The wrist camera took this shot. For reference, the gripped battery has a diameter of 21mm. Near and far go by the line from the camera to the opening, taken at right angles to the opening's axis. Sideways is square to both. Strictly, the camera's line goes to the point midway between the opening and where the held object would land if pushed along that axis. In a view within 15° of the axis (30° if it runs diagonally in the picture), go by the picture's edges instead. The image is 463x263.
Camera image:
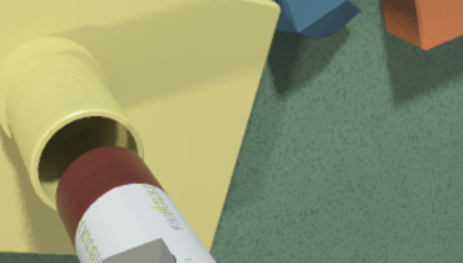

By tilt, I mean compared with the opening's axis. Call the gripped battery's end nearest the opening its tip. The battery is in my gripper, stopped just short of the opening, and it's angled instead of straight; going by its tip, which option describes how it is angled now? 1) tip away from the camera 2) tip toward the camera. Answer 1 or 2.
2

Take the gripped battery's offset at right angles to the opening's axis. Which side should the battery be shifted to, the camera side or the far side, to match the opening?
The camera side, 4.0 mm.
